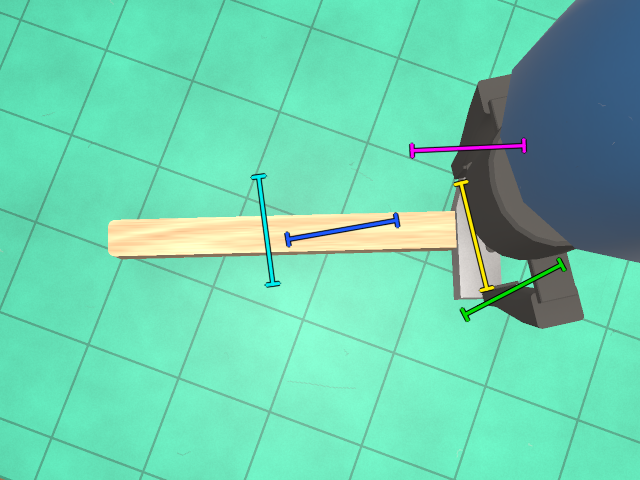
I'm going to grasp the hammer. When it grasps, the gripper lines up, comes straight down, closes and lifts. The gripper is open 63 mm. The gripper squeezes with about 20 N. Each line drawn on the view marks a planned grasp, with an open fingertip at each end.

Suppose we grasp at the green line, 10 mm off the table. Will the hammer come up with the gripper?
No
